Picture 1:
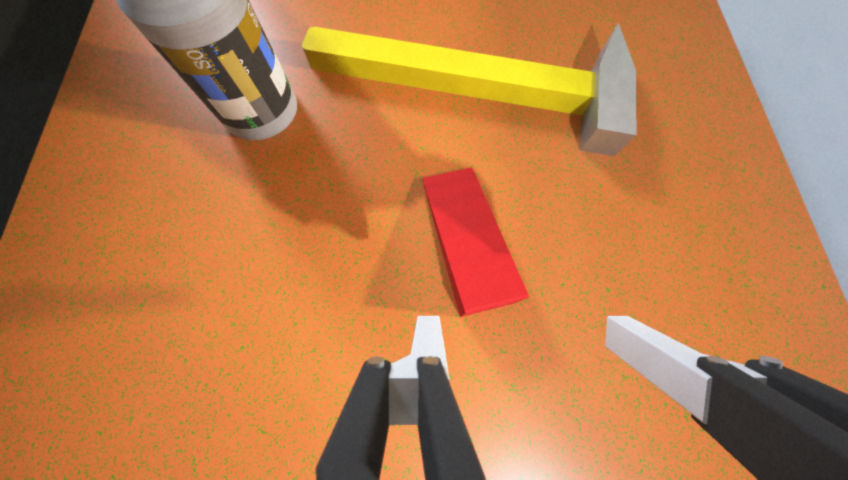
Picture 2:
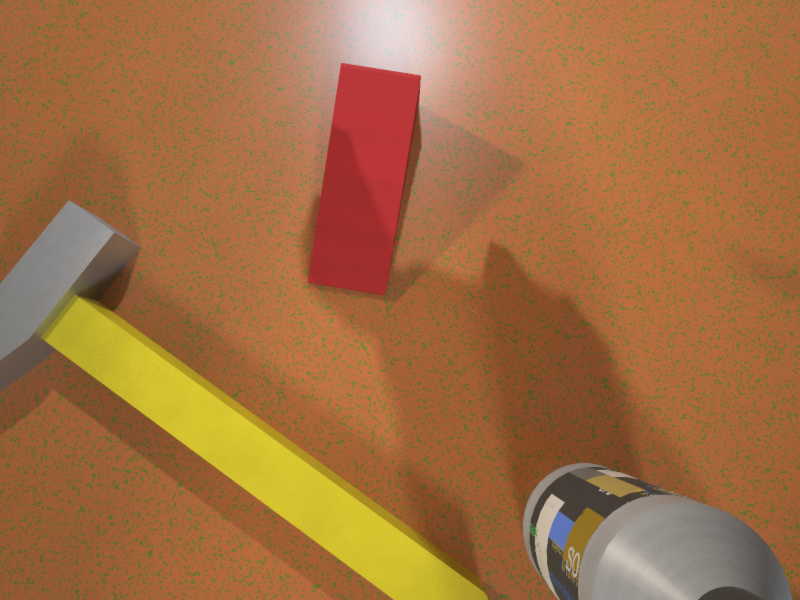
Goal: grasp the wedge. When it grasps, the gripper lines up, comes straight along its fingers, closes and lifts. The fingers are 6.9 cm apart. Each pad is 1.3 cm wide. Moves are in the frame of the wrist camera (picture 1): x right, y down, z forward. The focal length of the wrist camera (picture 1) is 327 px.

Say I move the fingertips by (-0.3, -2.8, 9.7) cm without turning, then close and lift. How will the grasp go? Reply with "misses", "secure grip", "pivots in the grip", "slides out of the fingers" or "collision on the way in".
secure grip

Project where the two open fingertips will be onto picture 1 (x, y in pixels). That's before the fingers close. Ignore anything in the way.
(428, 254) and (525, 254)
